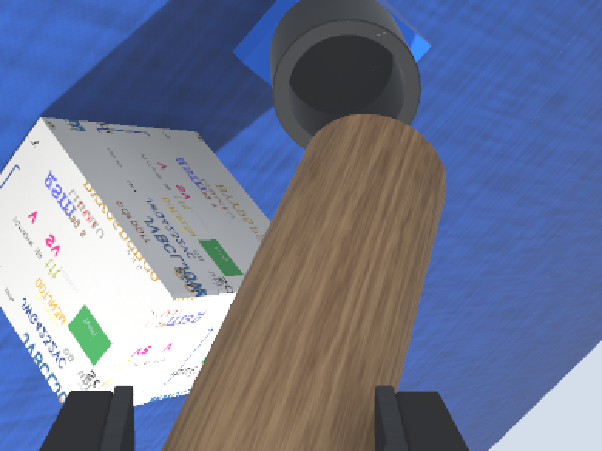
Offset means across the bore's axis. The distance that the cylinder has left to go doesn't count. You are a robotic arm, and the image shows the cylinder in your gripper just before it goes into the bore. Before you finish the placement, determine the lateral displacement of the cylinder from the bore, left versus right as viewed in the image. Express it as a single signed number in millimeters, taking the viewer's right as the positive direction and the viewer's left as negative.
+1.1 mm

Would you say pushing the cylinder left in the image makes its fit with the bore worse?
No

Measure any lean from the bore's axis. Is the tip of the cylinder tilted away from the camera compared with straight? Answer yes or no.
no

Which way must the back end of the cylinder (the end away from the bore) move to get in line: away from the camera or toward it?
Toward it

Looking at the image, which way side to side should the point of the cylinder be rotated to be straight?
Left
